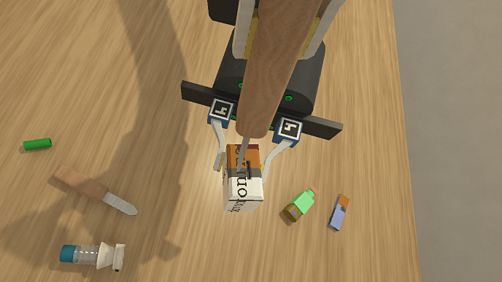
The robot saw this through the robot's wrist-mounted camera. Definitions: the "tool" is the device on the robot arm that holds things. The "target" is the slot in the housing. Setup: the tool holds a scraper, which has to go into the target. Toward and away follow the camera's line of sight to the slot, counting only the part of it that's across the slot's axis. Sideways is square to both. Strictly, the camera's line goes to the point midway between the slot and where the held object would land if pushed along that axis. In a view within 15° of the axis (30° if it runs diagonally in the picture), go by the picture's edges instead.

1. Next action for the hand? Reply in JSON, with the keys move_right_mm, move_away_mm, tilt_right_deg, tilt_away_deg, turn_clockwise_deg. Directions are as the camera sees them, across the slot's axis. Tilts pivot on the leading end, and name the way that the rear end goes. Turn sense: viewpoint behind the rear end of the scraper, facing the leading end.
{"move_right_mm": 6.9, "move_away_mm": 6.2, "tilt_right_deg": 3, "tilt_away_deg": -5, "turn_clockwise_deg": -8}

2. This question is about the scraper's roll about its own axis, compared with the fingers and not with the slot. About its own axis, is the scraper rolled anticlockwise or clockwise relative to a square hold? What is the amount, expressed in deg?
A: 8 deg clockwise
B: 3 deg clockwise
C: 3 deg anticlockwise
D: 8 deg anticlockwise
A

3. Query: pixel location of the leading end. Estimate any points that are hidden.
(237, 168)

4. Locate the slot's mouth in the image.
(248, 169)

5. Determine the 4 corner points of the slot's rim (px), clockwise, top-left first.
(246, 160), (249, 160), (250, 179), (247, 179)

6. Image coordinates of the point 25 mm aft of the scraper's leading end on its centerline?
(244, 146)

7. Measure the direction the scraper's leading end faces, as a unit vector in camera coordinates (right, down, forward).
[0.00, 0.47, 0.88]

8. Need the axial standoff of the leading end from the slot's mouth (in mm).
8

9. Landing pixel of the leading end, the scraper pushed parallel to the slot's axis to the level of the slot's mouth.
(235, 173)

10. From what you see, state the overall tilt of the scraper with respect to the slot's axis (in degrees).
6
